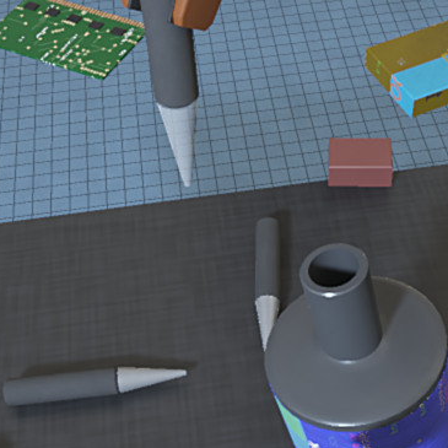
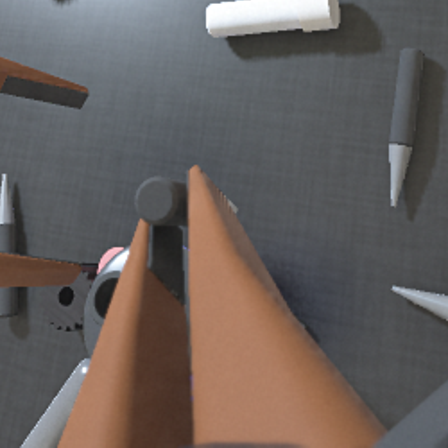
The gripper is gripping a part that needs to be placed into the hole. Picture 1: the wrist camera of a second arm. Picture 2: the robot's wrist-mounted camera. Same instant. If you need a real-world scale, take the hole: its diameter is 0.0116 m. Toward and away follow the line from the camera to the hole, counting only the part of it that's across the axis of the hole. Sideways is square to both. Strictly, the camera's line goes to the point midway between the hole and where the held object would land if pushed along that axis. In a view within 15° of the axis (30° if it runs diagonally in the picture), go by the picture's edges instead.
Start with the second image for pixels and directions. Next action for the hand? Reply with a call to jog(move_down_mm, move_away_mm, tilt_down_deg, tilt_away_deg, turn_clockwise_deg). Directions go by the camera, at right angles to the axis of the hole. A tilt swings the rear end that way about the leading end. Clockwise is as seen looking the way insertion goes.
jog(38.4, 23.2, -10, 6, 0)
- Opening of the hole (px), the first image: x=333, y=267
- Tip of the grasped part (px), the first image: x=188, y=184
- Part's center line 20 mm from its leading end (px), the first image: x=179, y=115
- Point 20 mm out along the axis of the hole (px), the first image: x=317, y=205
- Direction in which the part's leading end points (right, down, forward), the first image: [0.02, 0.70, 0.71]
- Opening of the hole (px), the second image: x=112, y=298
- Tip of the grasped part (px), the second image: x=234, y=209
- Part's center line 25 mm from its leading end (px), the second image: x=209, y=206
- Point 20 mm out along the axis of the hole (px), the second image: x=83, y=287
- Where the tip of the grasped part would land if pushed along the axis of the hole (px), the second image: x=240, y=214
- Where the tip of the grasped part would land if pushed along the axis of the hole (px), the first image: x=195, y=202
